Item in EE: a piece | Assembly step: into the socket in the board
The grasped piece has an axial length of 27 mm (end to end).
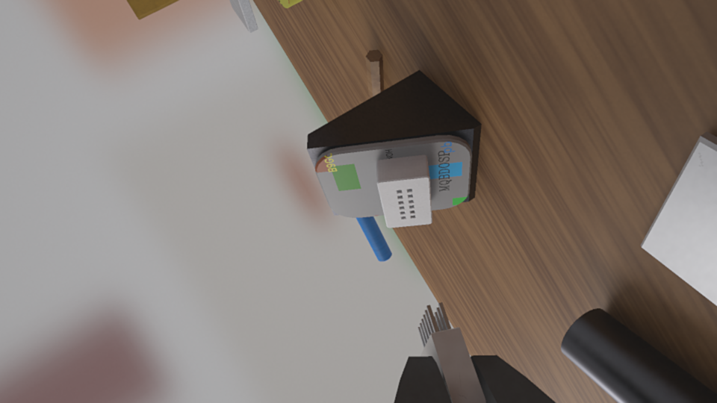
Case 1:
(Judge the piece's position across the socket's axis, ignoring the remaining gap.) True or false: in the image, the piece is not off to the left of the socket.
True
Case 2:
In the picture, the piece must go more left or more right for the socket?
More left
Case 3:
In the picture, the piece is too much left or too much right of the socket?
Too much right
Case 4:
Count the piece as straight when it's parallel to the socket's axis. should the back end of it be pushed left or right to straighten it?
left
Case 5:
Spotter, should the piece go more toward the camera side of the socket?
No
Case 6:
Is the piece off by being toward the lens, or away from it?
Toward the lens, 5 mm.
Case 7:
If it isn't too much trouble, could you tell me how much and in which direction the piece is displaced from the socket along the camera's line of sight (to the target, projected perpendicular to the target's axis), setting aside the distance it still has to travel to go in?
5 mm toward the camera
